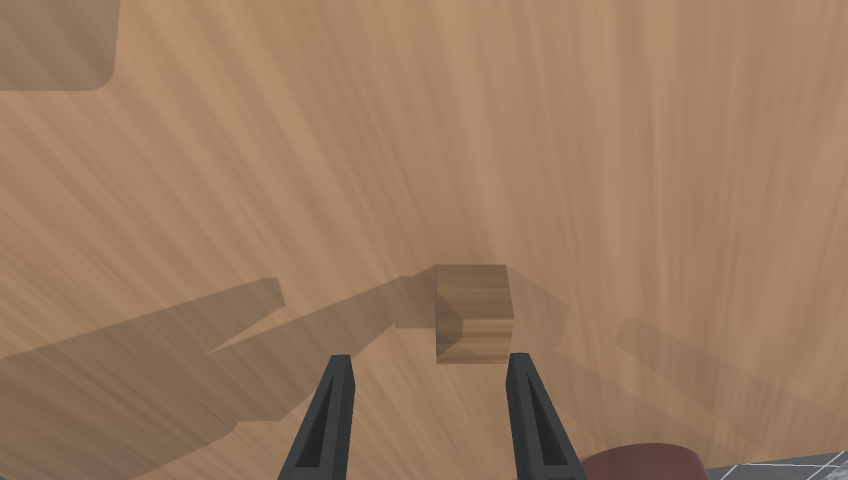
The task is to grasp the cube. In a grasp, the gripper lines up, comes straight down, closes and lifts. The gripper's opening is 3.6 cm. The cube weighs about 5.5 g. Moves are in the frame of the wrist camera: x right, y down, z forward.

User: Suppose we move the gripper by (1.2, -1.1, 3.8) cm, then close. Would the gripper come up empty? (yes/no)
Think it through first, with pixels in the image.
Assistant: Open fingertips: (409, 305) and (527, 303)
Their height above the table: 0.6 cm
Way in: clear.
The fingers overlap it by 1.5 cm from their tips.
Width at the pads: 2.0 cm
Once gripped, the pads press on it head-on.
Weight: about 5.5 g
Center of mass: (471, 314), 0.1 cm horizontally from the middle of where it's gripped
The pads can hold that.
Answer: no
